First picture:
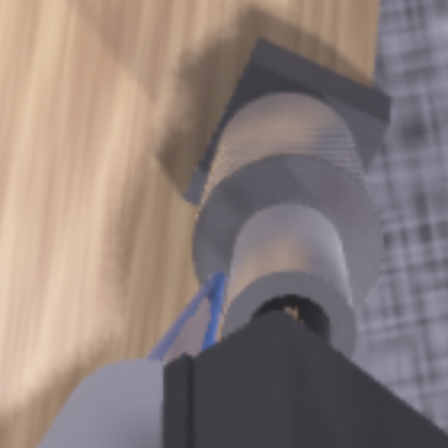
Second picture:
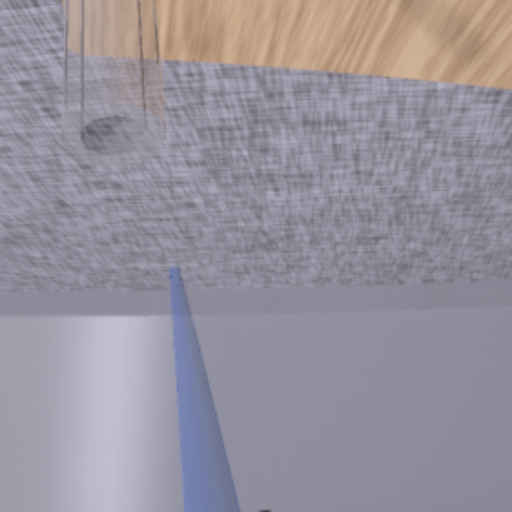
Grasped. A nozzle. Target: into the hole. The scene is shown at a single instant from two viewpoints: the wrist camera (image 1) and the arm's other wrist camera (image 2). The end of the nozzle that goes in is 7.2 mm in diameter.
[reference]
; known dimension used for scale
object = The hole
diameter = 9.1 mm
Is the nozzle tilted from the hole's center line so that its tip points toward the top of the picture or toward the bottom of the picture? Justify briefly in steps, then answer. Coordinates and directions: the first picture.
Tip at [217, 277]
30 mm back along its center line: [167, 391]
If it were straight, that would be at [200, 368]
The difference has a component of 24.6 px toward the bottom of the picture
At about 12.4 px/mm, that's 24.6 / 12.4 = 2.0 mm
Its back end leans asin(2.0 / 30) = 4° that way, so its tip points toward the top of the picture
Answer: Up
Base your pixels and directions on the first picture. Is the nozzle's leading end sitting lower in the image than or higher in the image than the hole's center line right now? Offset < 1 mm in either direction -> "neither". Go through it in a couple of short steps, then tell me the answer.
Tip at [217, 277], hole at [289, 335]
Gap along the axis ≈ 15.8 mm
Pushed straight in, it lands at [224, 243]
Its miss has a component of 91.3 px toward the top of the picture
Scale that way ≈ 9.07 px/mm
Offset = 91.3 / 9.07 = 10.1 mm
Answer: Higher
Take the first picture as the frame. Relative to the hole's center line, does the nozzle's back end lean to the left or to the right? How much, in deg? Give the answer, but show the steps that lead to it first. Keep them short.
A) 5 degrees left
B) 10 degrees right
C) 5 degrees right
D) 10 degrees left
Tip at [217, 277]
30 mm back along its center line: [167, 391]
If it were straight, that would be at [200, 368]
The difference has a component of 32.2 px to the left
At about 13.26 px/mm, that's 32.2 / 13.26 = 2.4 mm
Its back end leans asin(2.4 / 30) = 5° that way, so its tip points to the right
Answer: A
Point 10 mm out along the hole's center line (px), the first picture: [289, 361]
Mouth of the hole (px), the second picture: [113, 136]
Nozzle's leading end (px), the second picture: [174, 268]
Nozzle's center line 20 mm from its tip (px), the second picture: [195, 402]
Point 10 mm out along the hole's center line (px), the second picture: [115, 197]
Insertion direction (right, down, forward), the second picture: [-0.03, -0.86, 0.51]
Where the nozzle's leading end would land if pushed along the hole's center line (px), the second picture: [168, 173]
